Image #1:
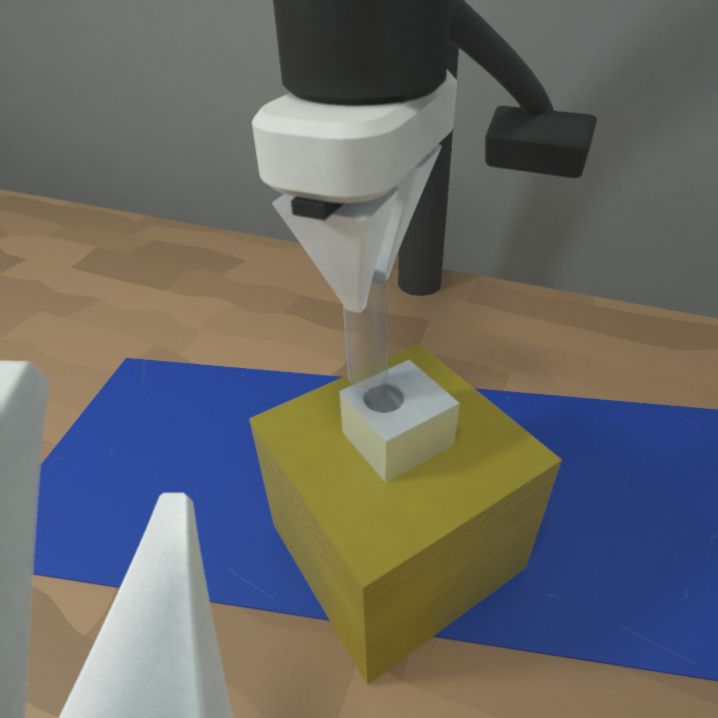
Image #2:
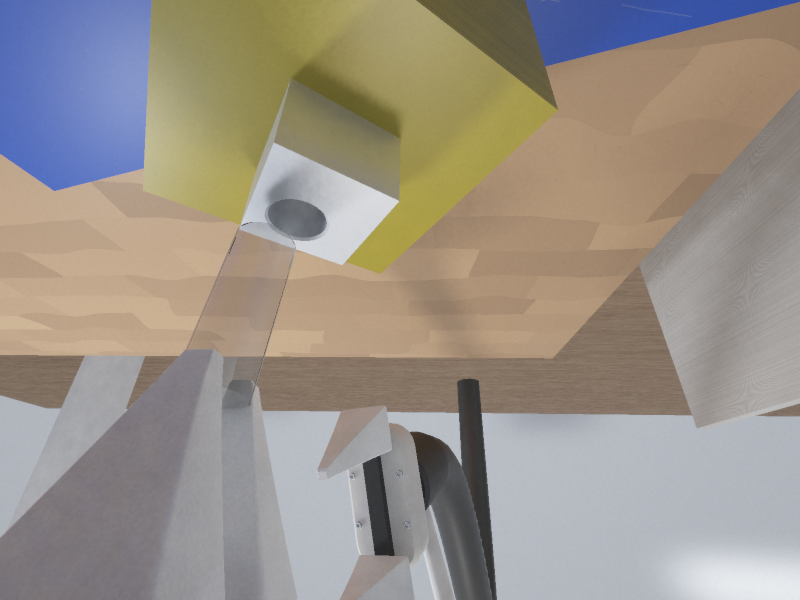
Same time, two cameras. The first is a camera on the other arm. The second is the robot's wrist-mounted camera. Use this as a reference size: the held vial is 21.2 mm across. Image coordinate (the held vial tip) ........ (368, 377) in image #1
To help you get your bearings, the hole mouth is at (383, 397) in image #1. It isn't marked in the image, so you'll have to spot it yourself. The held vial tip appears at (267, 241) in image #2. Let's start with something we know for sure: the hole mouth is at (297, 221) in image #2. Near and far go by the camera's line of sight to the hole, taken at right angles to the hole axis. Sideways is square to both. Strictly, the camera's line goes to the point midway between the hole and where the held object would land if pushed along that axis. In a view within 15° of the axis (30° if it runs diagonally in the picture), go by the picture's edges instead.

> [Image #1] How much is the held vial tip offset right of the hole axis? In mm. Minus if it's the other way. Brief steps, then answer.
Leading end at (368, 377), hole at (383, 397)
Gap along the axis ≈ 9.9 mm
Pushed straight in, it lands at (368, 391)
Its miss has a component of 15.4 px left
Scale that way ≈ 1.85 px/mm
Offset = 15.4 / 1.85 = 8.3 mm
=> -8.3
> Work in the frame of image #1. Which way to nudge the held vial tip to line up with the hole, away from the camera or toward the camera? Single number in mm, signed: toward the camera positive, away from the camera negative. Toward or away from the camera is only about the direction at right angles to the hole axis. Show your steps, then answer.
Image #1: leading end at (368, 377), hole at (383, 397)
Image #2: leading end at (267, 241), hole at (297, 221)
Let g be the gap along the axis, d the offset away from image #1's camera, and s the offset to the right in image #1
s ≈ -8.3 mm
In image #1 it looks 10.1 mm out along the axis: 0.72 g + 0.69 d + 0.01 s = 10.1
In image #2 it looks 9.4 mm out along the axis: 0.78 g - 0.45 d - 0.44 s = 9.4
Solving: g = 9.9 mm, d = 4.4 mm
=> 4.4
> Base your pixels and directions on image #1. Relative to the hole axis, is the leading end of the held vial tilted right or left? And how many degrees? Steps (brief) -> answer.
Leading end at (368, 377)
30 mm back along its center line: (366, 329)
If it were straight, that would be at (367, 332)
The difference has a component of 1.1 px left
At about 2.01 px/mm, that's 1.1 / 2.01 = 0.5 mm
Its rear end leans asin(0.5 / 30) = 1° that way, so its leading end points right
=> right, 1 deg
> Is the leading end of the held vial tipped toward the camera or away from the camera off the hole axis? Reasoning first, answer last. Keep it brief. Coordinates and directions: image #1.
Leading end at (368, 377)
30 mm back along its center line: (366, 329)
If it were straight, that would be at (367, 332)
The difference has a component of 3.4 px away from the camera
At about 1.19 px/mm, that's 3.4 / 1.19 = 2.9 mm
Its rear end leans asin(2.9 / 30) = 6° that way, so its leading end points toward the camera
=> toward
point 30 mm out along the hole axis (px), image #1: (383, 353)
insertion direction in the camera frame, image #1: [0.03, 0.78, 0.63]
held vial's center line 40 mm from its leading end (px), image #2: (232, 338)
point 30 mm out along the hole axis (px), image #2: (284, 289)
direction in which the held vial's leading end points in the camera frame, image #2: [0.07, -0.83, 0.55]
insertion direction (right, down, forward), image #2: [0.02, -0.87, 0.49]
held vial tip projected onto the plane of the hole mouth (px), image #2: (272, 220)
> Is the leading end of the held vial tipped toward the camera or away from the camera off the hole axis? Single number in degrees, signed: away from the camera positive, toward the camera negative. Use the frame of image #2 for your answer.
3
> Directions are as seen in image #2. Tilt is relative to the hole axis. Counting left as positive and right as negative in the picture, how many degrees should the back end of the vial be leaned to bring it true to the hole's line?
-5°
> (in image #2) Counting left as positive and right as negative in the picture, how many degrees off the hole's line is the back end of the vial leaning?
5°
